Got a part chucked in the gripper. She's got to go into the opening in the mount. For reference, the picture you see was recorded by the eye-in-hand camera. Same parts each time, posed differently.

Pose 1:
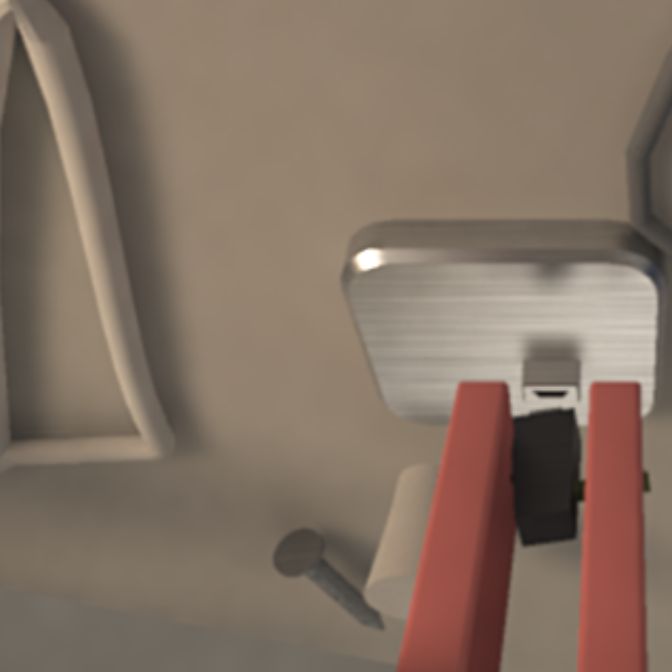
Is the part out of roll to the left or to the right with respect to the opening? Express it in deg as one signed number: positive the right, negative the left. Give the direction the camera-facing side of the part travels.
-7
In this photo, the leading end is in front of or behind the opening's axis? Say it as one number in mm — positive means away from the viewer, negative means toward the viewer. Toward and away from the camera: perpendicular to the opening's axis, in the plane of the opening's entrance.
-6.0
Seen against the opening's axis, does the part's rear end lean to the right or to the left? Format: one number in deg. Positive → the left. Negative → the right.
-2
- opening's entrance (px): (550, 394)
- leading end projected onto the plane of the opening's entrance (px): (548, 370)

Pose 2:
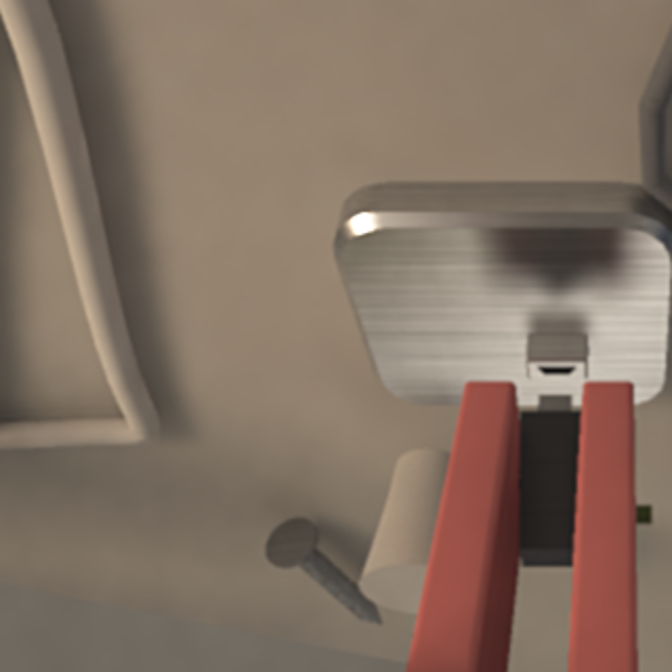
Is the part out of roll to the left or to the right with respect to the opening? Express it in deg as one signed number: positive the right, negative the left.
0
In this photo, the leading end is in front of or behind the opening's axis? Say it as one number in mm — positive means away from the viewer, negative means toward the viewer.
0.0
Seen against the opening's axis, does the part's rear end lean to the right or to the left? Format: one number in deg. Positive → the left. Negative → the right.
0
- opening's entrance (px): (556, 370)
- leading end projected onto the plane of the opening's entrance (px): (556, 370)

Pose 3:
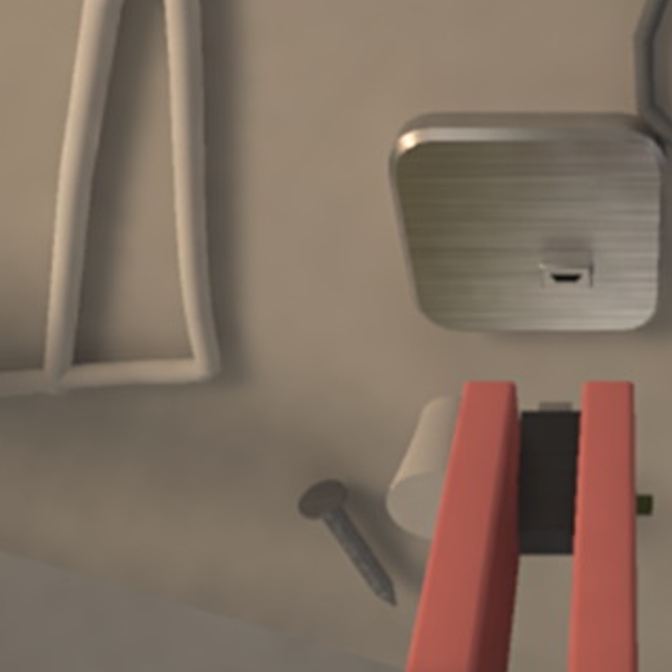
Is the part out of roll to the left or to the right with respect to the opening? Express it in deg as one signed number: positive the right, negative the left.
0
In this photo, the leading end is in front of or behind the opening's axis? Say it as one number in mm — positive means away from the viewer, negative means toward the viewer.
-4.1
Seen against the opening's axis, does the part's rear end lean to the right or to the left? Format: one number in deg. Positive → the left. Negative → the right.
0
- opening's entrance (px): (566, 278)
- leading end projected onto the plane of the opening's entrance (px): (567, 258)

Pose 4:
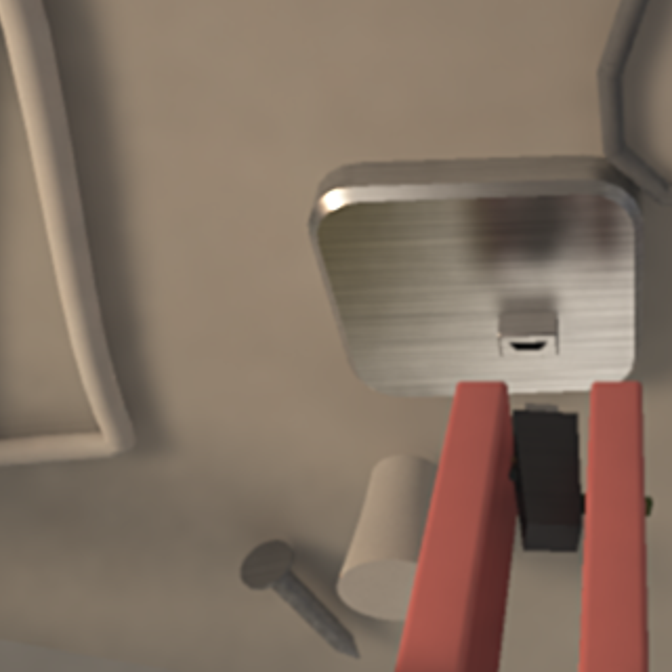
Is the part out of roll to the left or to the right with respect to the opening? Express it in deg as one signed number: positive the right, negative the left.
11
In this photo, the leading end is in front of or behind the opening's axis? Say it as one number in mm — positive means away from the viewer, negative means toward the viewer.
2.0
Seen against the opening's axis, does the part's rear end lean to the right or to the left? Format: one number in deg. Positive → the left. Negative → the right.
-3
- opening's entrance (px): (528, 346)
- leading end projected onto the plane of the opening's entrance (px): (540, 355)

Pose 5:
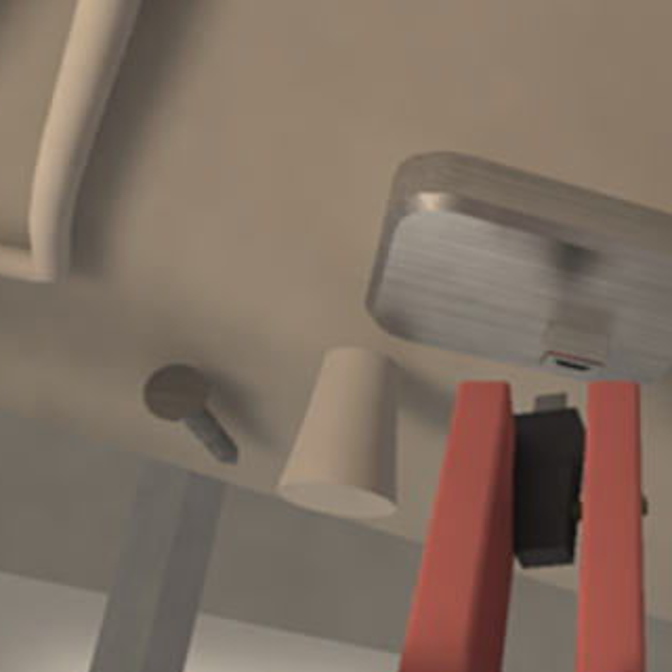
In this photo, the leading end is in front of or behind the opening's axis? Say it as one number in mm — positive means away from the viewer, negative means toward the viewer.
2.1
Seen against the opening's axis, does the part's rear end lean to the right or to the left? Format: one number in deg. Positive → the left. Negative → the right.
-3
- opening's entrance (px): (572, 365)
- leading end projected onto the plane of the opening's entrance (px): (555, 369)

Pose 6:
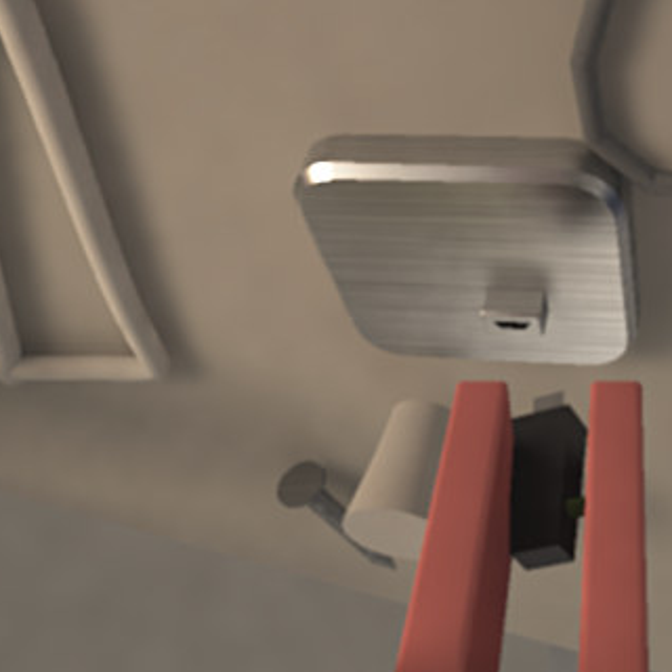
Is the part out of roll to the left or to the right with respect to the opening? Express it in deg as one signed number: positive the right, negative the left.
-18
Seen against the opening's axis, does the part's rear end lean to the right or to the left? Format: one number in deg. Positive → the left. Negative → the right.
-6
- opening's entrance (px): (512, 325)
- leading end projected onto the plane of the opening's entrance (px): (561, 335)

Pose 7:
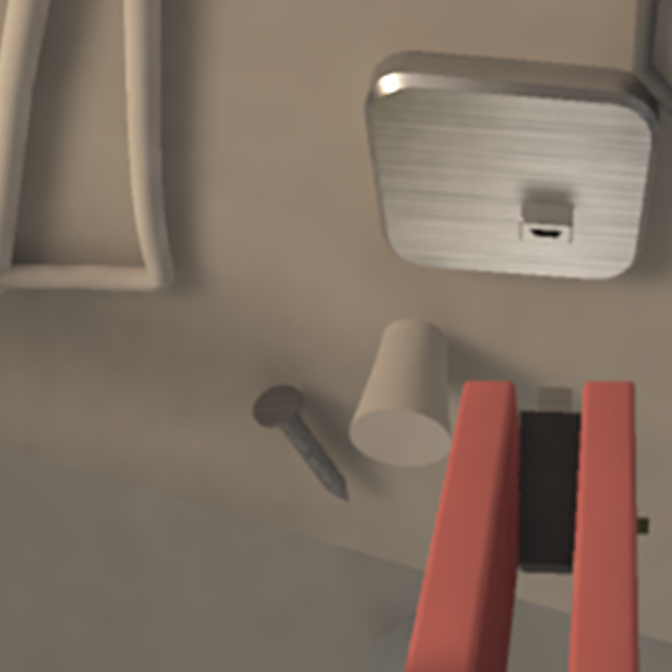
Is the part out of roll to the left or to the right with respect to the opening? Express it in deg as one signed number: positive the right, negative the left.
-3
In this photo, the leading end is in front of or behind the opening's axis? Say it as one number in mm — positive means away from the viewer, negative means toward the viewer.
-8.6
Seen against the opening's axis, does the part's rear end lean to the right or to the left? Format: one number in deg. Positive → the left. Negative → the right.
0
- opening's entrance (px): (546, 233)
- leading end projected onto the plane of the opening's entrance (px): (565, 197)
